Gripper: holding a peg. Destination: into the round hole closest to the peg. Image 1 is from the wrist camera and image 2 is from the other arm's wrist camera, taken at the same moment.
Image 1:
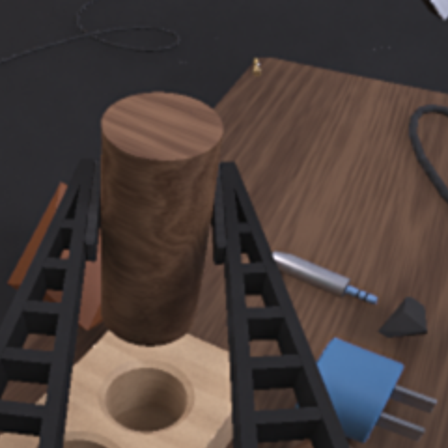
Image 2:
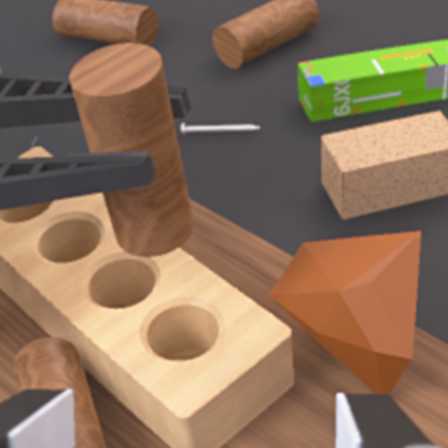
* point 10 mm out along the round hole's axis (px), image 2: (178, 308)
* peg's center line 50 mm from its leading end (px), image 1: (160, 152)
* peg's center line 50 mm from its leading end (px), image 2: (120, 90)
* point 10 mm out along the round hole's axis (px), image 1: (147, 377)
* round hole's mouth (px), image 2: (181, 328)
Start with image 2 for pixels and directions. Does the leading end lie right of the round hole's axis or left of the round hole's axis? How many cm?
left, 0.26 cm
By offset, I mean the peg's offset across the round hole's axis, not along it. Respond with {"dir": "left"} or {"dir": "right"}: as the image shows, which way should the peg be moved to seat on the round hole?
{"dir": "right"}
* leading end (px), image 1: (148, 309)
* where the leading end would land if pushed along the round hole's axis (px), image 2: (173, 327)
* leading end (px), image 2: (154, 228)
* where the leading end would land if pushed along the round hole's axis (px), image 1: (146, 403)
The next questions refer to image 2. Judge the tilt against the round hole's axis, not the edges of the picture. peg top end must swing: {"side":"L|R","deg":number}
{"side":"R","deg":2}
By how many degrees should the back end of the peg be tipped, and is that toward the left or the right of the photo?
2°, toward the right.
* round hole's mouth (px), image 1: (146, 395)
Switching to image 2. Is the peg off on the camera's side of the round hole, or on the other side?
the other side
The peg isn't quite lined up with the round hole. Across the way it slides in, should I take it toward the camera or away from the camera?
toward
